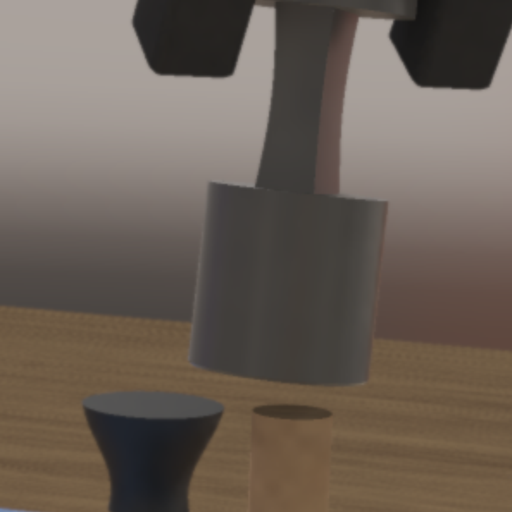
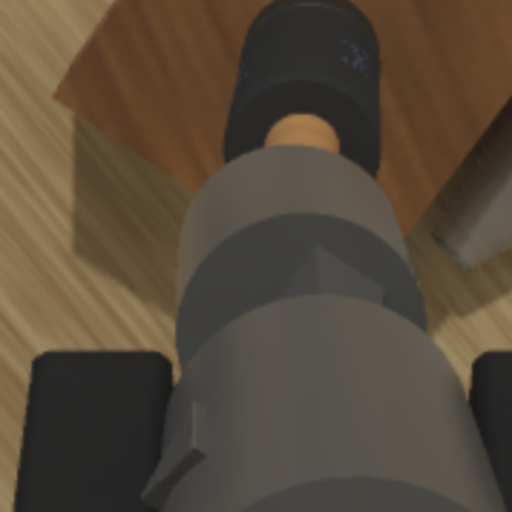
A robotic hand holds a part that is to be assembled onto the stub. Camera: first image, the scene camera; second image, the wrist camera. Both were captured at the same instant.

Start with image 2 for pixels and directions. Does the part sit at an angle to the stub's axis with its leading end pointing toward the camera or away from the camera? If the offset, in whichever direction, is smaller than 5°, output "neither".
neither
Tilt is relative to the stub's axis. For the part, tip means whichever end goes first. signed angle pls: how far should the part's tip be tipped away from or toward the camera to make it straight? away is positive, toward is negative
-3°
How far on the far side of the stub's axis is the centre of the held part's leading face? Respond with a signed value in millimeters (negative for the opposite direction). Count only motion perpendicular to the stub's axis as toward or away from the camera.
-4
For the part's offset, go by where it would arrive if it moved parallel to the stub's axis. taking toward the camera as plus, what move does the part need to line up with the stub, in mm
-4 mm
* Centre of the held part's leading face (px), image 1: (277, 372)
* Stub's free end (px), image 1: (292, 412)
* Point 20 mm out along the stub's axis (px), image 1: (303, 176)
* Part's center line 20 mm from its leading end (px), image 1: (303, 141)
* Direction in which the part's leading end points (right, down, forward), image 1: [-0.11, 0.99, 0.00]
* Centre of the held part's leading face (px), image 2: (289, 250)
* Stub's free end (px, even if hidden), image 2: (288, 293)
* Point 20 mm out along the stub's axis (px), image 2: (276, 419)
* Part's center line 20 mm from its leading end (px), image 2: (305, 360)
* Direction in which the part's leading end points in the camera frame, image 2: [-0.07, -0.14, 0.99]
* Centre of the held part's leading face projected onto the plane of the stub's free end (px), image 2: (291, 237)
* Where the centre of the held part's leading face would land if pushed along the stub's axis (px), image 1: (276, 402)
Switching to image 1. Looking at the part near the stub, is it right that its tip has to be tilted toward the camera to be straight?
No
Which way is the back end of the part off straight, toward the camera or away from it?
Away from the camera, by 4°.
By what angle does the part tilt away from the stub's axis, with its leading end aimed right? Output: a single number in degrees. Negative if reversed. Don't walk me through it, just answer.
-4
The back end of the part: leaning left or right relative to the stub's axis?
Right
